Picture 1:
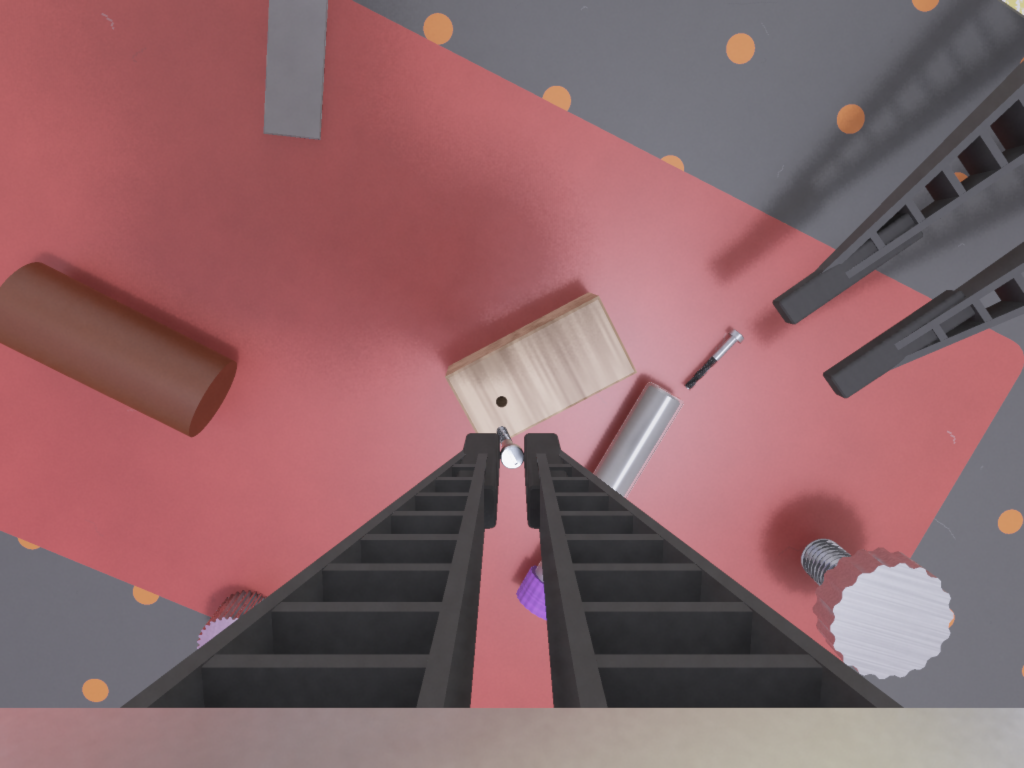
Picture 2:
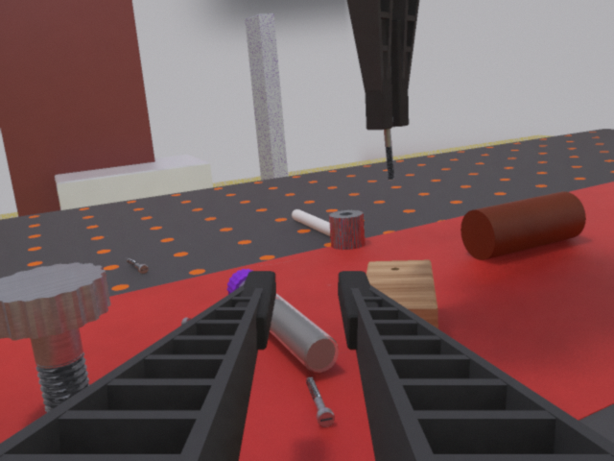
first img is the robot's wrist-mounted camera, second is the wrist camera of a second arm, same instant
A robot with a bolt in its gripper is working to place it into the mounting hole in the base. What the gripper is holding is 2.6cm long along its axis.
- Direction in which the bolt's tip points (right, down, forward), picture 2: [0.13, 0.94, 0.31]
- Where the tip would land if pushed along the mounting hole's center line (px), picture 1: [499, 402]

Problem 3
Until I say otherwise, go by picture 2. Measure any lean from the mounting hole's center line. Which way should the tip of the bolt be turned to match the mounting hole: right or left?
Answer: Left
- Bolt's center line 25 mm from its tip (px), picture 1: [512, 456]
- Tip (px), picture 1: [501, 431]
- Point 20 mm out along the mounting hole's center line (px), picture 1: [503, 415]
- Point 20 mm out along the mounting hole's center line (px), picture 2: [393, 223]
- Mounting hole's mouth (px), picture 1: [501, 401]
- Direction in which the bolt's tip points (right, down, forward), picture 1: [-0.11, -0.17, 0.98]
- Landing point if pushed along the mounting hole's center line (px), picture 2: [395, 268]
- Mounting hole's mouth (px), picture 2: [395, 269]
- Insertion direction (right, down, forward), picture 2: [0.08, 0.96, 0.25]

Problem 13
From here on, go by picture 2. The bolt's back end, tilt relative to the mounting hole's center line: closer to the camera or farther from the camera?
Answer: Closer

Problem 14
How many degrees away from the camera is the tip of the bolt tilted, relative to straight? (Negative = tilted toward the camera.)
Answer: 4°
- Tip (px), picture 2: [391, 179]
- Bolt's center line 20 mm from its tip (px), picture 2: [387, 131]
